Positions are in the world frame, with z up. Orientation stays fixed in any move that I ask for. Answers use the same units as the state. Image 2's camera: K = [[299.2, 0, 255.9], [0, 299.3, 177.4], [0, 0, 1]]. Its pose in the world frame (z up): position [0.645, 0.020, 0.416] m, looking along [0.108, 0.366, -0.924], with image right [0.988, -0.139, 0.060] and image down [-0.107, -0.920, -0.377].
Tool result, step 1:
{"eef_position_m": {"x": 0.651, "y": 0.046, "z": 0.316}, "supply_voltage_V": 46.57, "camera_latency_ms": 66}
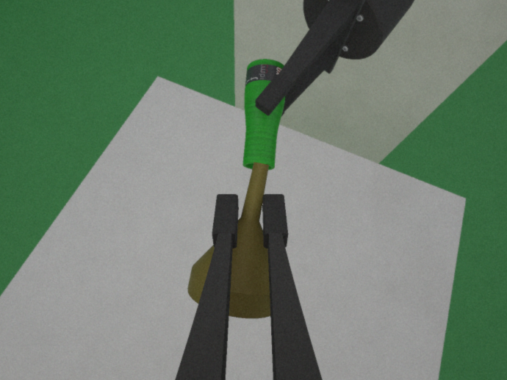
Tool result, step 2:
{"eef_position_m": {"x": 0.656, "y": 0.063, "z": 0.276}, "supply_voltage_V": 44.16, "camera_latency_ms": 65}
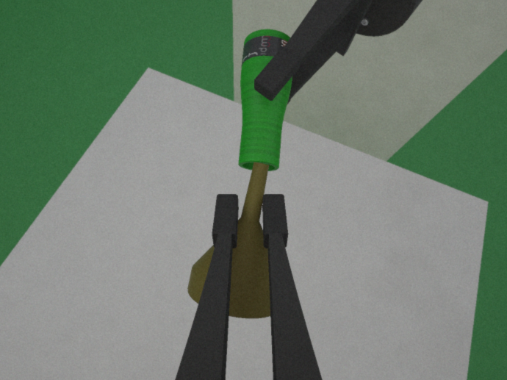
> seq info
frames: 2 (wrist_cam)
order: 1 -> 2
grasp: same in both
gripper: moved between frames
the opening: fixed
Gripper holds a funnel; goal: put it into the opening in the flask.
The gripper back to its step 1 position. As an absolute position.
{"x": 0.651, "y": 0.046, "z": 0.316}
